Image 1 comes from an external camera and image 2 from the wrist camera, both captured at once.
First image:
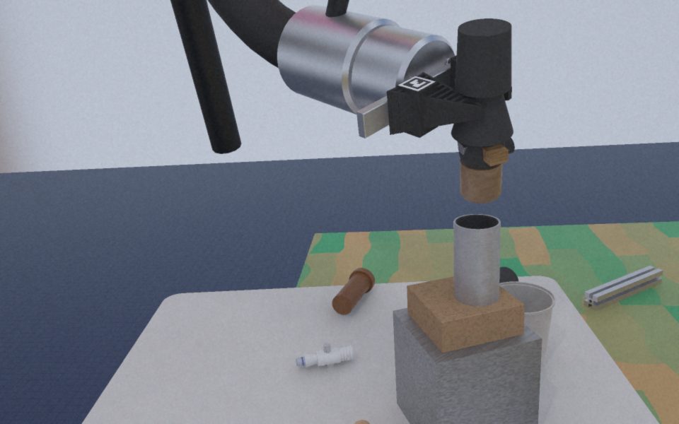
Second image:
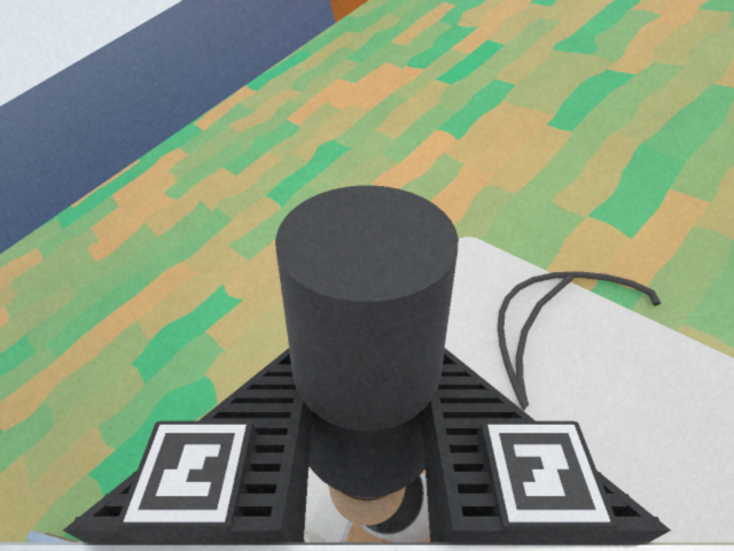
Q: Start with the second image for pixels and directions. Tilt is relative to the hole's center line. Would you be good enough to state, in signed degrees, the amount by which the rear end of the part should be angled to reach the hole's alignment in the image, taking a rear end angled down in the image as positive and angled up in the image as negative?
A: +10°
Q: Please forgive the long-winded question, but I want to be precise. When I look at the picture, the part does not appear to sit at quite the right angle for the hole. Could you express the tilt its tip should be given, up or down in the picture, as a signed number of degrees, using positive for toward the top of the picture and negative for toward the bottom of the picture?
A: +10°
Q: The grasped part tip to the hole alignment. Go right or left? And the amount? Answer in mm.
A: right, 4 mm
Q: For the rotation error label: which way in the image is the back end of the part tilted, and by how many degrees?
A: Right, 13°
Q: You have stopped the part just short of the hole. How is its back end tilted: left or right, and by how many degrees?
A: Right, 13°
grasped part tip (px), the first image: (480, 192)
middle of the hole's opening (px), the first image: (476, 221)
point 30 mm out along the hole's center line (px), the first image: (477, 177)
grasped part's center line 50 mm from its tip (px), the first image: (482, 123)
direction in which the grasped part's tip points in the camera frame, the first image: [0.12, 0.81, 0.57]
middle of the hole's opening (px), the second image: (387, 491)
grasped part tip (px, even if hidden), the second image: (366, 483)
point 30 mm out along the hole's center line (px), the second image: (370, 477)
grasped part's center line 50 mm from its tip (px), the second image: (366, 413)
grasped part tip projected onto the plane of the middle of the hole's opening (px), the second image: (378, 491)
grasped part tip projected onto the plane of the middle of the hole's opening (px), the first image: (480, 220)
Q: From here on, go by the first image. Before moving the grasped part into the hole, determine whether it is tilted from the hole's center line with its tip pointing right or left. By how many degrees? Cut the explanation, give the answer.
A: left, 1°
